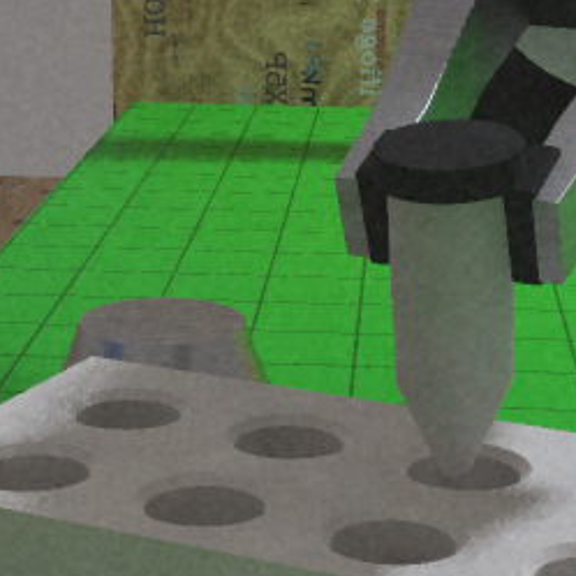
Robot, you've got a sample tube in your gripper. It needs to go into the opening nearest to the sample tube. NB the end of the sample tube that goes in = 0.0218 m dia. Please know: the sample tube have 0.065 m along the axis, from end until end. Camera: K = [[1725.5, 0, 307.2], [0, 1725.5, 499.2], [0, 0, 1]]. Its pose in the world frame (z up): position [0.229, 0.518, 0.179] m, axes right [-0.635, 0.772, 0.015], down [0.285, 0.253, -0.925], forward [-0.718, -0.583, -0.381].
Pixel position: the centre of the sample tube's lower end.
(455, 470)
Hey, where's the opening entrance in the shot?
(463, 465)
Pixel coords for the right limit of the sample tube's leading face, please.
(470, 470)
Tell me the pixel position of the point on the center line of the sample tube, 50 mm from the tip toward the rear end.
(450, 223)
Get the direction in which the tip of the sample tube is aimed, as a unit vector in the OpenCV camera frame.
[0.06, 0.86, 0.50]
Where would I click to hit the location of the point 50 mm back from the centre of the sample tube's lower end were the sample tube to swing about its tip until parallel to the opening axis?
(469, 211)
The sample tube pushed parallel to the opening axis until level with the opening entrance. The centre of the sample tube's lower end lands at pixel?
(455, 483)
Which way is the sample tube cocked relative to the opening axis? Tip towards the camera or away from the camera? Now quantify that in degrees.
away, 8°
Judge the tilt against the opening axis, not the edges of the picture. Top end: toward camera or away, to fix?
away
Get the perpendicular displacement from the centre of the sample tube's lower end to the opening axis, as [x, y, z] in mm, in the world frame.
[-9.0, -4.2, 0.0]
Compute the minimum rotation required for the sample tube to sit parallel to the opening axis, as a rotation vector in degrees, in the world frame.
[2, -9, 0]
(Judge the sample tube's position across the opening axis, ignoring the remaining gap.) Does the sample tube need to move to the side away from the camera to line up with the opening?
Yes
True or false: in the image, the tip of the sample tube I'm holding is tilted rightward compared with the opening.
True
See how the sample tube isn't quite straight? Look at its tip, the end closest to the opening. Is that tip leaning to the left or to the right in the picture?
Right
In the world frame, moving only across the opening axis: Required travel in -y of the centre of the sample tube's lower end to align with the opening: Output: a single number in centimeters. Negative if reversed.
+0.4
